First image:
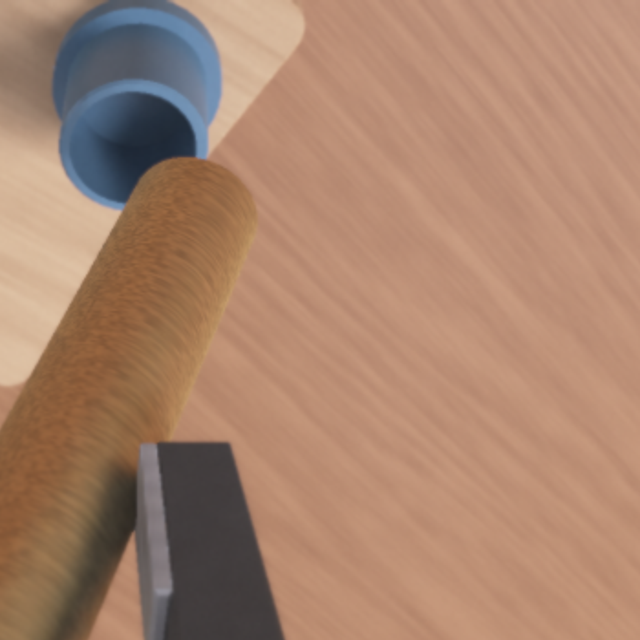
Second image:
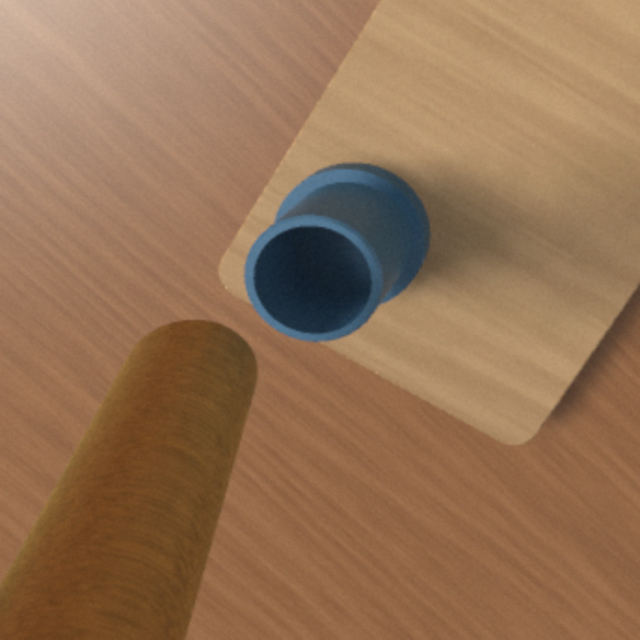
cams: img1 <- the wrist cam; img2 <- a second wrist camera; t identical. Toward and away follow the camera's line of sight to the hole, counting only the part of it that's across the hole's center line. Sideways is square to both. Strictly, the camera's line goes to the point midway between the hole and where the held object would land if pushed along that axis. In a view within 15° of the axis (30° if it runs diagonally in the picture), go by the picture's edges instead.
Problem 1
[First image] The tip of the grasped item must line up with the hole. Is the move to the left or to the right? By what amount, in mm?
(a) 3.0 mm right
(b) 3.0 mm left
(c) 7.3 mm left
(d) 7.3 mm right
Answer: c
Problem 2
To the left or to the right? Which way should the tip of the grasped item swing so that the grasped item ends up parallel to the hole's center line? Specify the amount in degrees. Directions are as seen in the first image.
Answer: Left, 14.6°
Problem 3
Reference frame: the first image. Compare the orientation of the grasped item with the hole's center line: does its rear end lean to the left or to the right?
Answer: Left
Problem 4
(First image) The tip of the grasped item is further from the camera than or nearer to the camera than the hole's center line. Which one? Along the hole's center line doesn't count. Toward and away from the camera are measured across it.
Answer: Nearer
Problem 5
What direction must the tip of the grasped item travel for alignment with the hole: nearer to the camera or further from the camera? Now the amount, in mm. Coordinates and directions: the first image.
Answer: Further, 3.6 mm
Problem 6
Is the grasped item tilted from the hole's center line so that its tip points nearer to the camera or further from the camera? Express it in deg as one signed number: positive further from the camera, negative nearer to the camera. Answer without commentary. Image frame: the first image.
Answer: 0.8
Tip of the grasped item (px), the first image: [193, 215]
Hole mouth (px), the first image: [132, 149]
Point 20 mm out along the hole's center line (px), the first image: [127, 240]
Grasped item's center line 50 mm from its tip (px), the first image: [43, 524]
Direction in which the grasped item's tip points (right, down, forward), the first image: [0.34, -0.63, 0.70]
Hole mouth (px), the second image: [312, 280]
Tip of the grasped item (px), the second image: [191, 376]
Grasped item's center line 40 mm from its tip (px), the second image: [95, 610]
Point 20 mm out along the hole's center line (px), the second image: [252, 346]
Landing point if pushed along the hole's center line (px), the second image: [260, 305]
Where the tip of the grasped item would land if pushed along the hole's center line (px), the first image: [193, 124]
